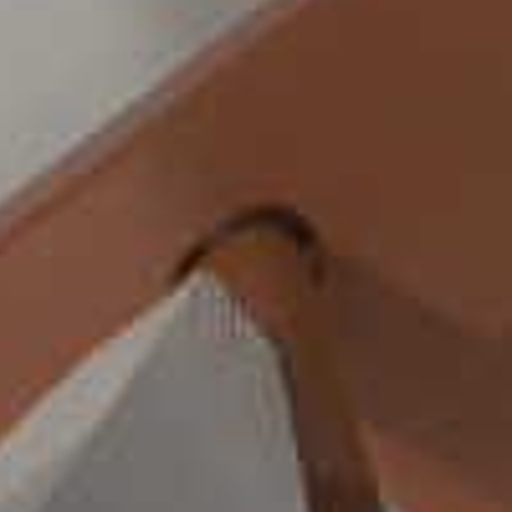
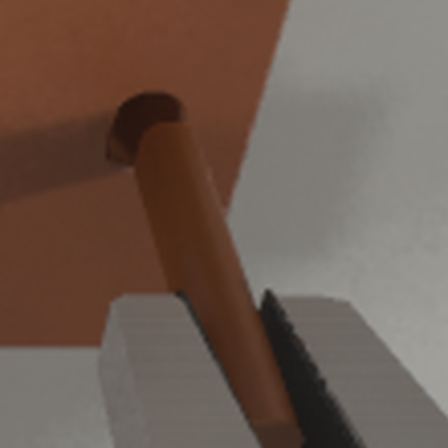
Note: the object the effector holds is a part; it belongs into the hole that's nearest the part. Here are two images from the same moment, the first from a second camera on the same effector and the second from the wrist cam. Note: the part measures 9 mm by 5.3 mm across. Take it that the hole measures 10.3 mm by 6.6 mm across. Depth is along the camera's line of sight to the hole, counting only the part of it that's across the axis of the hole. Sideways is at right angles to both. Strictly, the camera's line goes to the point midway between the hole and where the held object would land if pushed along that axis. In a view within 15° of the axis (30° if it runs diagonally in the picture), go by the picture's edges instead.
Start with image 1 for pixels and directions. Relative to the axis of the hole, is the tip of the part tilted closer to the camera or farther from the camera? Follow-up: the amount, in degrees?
Closer, 6°

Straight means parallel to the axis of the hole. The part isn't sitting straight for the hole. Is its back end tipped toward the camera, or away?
Away

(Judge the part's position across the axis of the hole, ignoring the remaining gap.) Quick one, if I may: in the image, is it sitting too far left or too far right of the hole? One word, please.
left

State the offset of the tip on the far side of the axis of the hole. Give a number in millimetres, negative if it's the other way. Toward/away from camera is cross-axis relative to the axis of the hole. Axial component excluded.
-0.3
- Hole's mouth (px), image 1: [247, 273]
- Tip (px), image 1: [237, 283]
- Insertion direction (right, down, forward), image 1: [0.00, -0.15, 0.99]
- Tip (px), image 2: [165, 155]
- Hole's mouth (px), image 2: [145, 133]
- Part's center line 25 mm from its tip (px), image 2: [236, 376]
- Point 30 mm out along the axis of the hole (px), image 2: [283, 396]
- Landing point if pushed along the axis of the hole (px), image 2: [151, 130]
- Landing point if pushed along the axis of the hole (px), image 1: [237, 268]
